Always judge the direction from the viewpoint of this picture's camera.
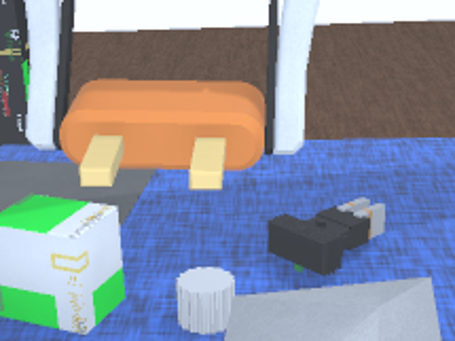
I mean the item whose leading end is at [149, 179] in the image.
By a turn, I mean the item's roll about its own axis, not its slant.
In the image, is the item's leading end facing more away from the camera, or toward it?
Toward
